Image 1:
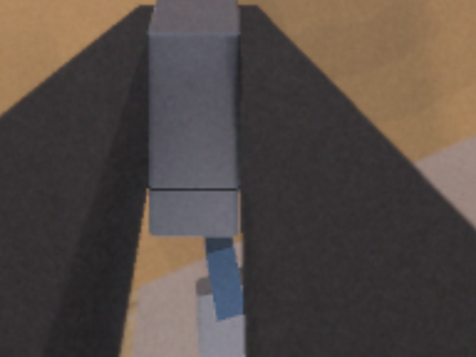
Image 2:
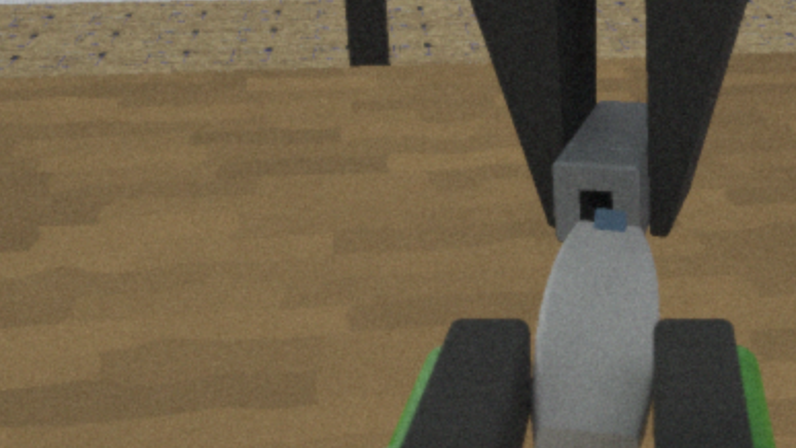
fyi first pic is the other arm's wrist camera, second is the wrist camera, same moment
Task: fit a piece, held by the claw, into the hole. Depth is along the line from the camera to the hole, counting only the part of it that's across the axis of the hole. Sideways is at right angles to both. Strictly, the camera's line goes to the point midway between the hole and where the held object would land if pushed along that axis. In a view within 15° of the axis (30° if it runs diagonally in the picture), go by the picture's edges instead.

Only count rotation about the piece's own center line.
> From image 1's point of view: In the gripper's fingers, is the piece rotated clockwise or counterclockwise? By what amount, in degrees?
counterclockwise, 7 deg
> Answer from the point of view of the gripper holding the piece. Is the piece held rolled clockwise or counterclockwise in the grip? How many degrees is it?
clockwise, 7 deg
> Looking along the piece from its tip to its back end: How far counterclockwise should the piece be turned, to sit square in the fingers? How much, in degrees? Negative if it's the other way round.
-7
